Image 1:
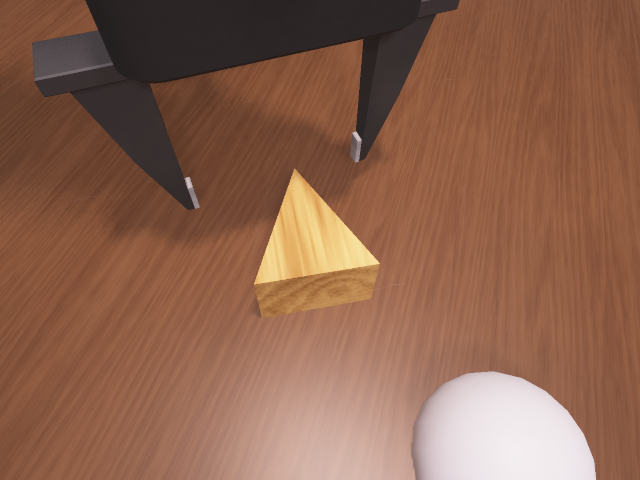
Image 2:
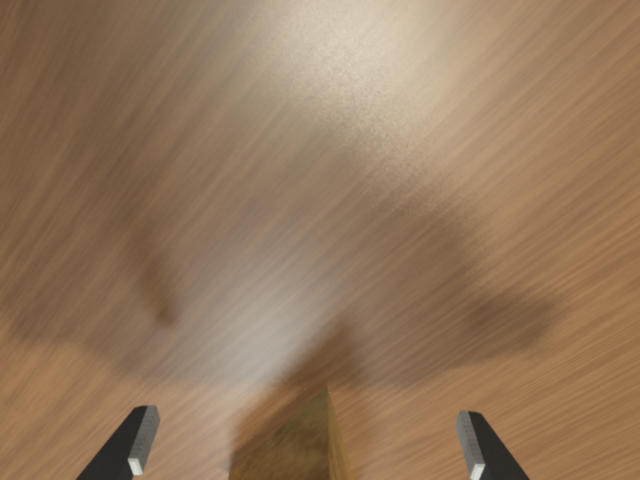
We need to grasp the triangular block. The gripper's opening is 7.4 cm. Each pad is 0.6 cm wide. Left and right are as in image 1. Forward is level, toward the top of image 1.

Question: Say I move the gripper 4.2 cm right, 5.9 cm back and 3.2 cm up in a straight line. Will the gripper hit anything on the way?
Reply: No
